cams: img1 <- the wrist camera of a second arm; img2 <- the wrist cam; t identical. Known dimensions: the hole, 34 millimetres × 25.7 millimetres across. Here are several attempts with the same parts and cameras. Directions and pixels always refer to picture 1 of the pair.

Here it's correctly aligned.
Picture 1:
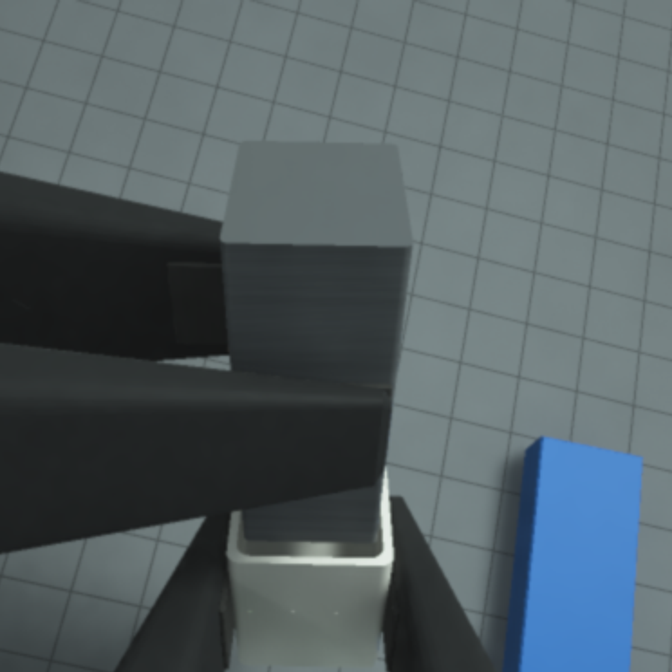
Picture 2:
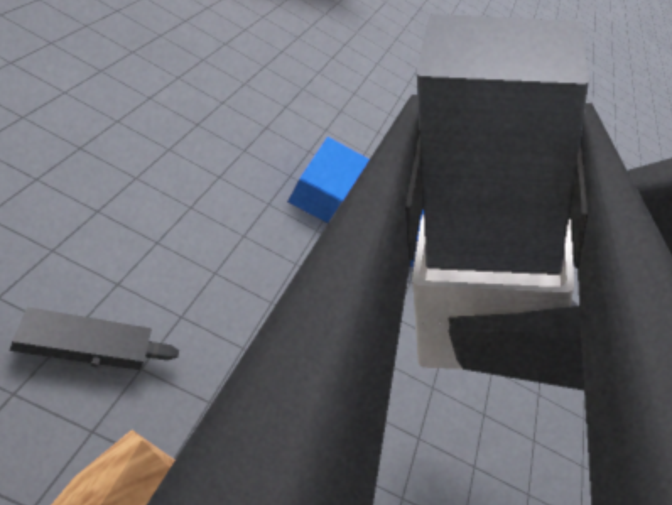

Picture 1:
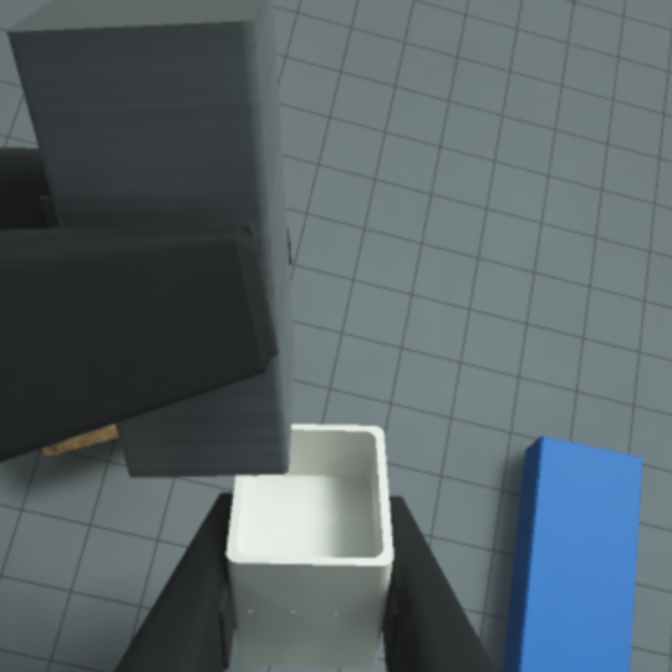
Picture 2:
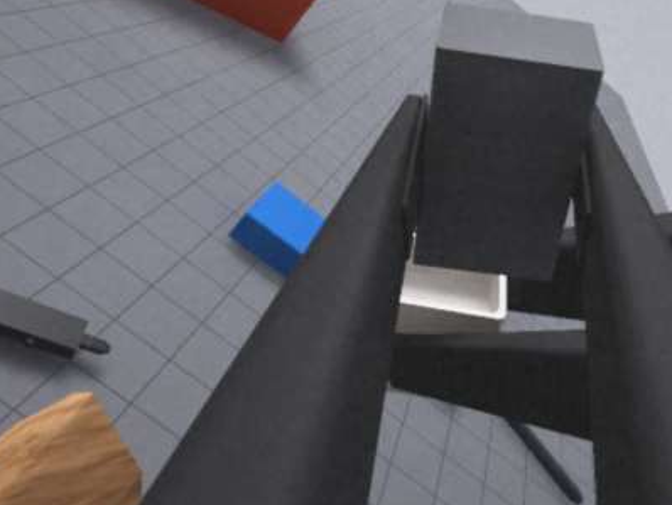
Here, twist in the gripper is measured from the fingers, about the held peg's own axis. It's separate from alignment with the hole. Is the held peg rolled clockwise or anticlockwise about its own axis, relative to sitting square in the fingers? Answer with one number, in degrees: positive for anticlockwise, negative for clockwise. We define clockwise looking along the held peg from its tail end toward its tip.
0
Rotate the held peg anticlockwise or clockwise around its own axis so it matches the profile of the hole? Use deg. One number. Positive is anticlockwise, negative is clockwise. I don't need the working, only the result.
0
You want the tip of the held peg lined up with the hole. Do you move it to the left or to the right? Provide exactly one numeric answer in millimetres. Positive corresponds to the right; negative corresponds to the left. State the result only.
15.2
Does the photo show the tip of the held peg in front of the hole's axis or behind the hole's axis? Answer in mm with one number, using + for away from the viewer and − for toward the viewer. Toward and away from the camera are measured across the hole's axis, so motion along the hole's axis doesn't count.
-6.9
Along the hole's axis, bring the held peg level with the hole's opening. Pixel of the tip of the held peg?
(229, 517)

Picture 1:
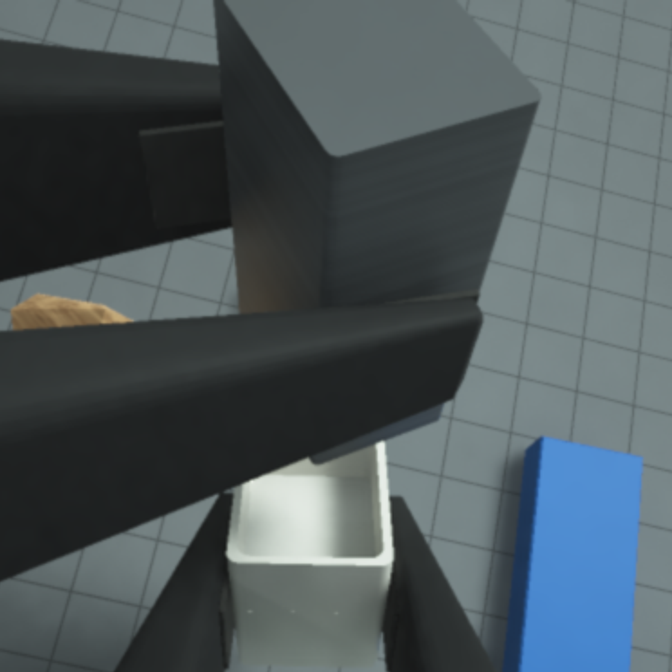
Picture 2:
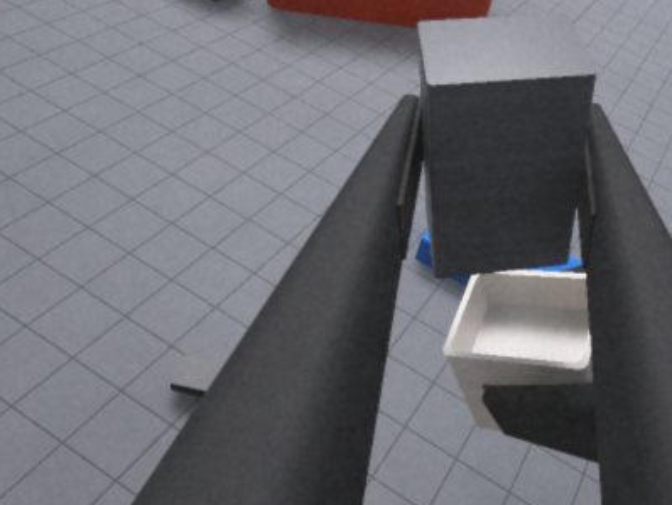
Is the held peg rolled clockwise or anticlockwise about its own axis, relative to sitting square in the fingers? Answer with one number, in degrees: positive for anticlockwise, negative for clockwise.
11
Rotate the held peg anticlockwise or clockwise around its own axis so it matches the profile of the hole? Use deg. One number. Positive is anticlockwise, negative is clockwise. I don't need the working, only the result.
-26
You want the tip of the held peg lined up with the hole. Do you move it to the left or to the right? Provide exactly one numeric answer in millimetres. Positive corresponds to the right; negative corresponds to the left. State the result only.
-3.9
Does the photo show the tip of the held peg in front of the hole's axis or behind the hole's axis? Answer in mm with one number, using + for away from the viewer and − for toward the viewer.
3.6
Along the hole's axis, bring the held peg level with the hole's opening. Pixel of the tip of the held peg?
(332, 475)

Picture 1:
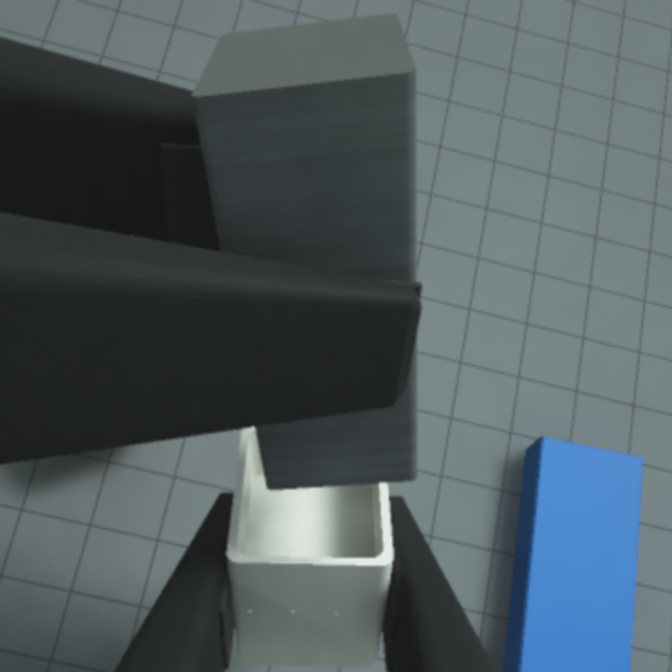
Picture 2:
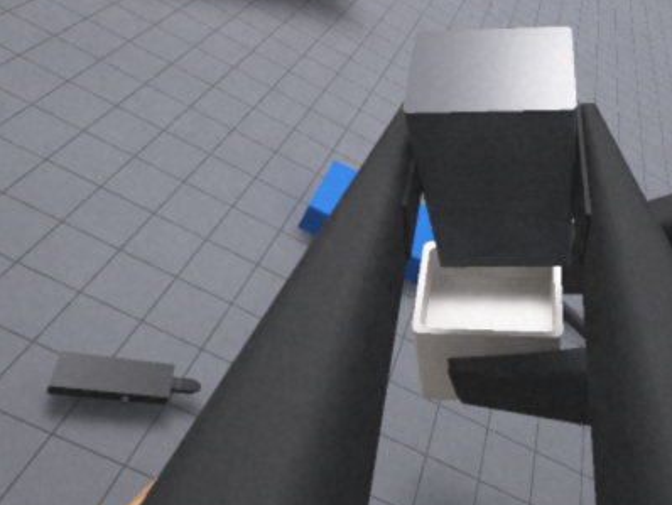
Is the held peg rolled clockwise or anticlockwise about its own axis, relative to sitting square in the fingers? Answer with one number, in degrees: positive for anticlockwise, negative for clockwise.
0
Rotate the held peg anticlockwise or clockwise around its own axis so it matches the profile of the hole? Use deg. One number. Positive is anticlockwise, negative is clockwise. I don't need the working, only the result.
0
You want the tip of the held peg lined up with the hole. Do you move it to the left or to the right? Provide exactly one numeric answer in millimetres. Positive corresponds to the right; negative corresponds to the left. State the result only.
-4.6
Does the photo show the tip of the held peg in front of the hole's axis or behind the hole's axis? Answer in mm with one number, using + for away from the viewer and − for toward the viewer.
-3.7
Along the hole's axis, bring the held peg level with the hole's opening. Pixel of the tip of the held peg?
(335, 503)

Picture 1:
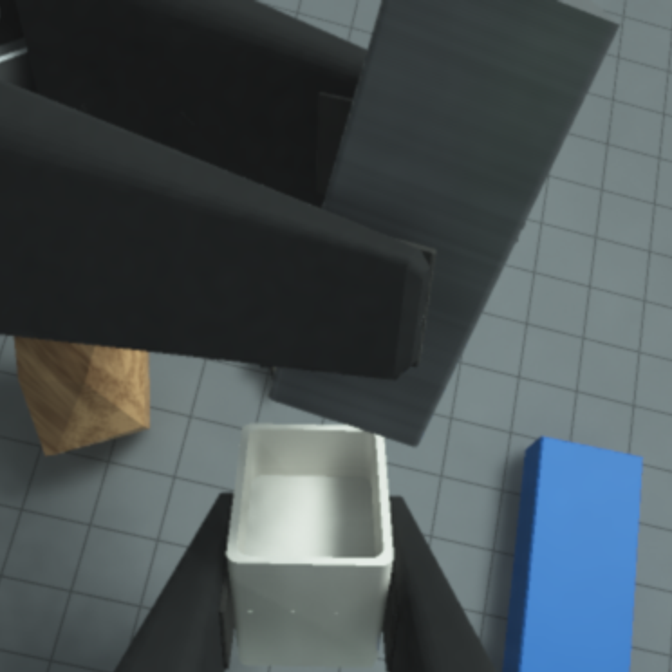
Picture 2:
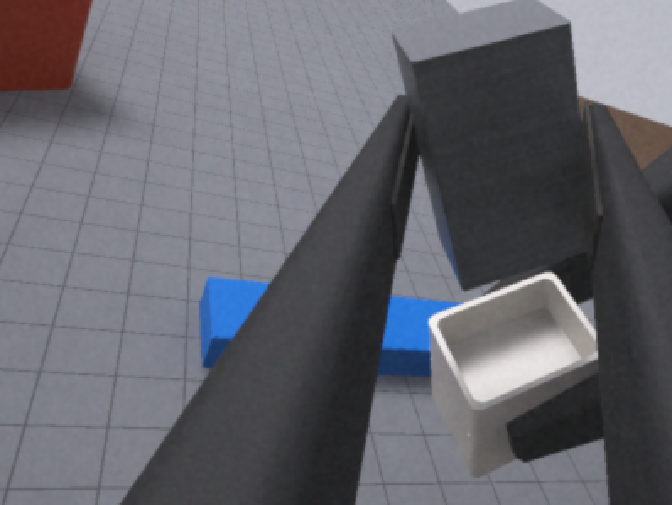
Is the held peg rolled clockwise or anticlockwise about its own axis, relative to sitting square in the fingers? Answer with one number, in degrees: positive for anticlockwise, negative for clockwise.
19
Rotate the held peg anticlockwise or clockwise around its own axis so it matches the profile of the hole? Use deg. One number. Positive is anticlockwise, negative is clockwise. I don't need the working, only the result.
8
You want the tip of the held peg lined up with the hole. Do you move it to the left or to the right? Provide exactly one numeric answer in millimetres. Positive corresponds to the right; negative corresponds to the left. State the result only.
-6.4
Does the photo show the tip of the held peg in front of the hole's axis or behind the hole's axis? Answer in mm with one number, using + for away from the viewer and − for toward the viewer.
-0.9
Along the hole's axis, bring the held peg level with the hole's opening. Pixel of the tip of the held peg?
(345, 492)
